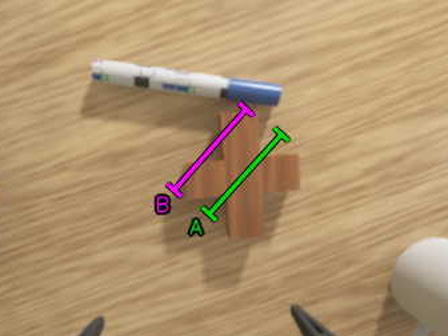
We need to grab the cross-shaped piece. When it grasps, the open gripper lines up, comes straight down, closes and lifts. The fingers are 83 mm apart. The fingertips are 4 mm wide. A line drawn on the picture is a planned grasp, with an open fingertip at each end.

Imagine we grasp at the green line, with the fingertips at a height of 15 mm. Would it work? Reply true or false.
true
